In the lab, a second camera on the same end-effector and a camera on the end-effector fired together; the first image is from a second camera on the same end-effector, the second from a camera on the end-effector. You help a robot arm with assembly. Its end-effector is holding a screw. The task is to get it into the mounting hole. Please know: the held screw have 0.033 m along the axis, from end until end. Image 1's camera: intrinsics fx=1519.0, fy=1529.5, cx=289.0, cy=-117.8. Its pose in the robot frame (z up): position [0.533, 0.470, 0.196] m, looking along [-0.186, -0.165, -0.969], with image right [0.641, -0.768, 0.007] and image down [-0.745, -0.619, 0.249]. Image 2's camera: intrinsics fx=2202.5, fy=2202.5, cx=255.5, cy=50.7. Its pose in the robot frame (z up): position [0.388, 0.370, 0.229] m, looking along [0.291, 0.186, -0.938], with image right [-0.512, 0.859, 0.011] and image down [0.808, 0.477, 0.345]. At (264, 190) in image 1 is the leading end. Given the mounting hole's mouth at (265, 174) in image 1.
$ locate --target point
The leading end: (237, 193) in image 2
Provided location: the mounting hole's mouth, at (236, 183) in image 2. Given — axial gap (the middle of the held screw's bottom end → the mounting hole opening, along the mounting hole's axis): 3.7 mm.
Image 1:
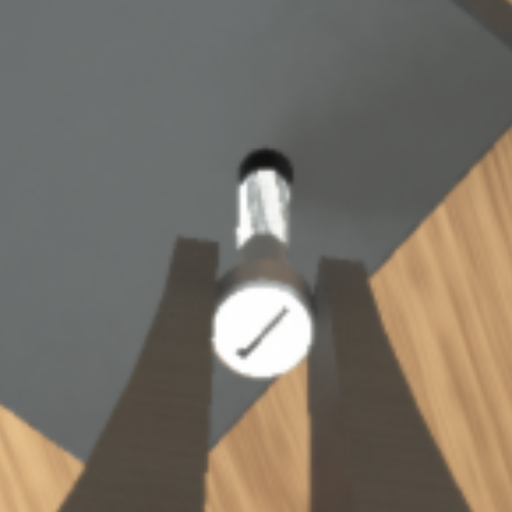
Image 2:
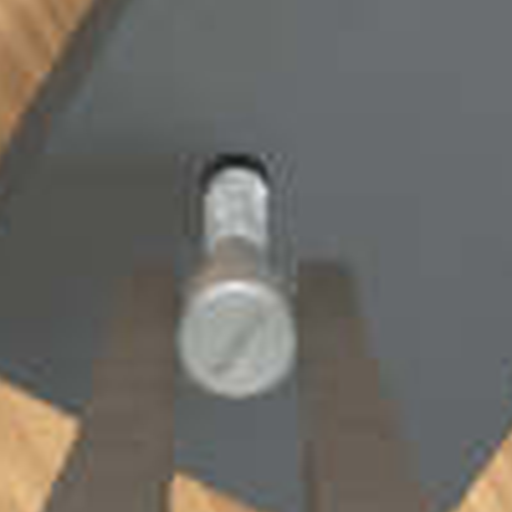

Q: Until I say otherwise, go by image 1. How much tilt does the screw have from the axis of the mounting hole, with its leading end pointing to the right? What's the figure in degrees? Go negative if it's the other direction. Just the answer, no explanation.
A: 0

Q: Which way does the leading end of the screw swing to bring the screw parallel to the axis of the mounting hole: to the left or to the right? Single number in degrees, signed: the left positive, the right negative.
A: 0

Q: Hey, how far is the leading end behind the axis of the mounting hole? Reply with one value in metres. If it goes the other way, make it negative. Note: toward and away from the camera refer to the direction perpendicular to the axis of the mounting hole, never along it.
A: 0.0005

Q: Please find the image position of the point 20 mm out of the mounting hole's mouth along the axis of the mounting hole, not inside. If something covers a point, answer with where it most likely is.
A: (264, 249)

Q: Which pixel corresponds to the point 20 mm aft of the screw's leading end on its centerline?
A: (263, 269)

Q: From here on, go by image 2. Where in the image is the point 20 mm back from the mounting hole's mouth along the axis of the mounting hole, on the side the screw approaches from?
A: (236, 267)

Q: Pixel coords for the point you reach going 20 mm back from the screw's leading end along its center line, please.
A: (237, 278)

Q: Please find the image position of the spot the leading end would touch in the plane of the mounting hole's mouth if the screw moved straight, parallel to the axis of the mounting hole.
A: (236, 179)

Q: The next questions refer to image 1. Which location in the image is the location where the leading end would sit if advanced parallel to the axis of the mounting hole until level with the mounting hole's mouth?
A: (264, 177)
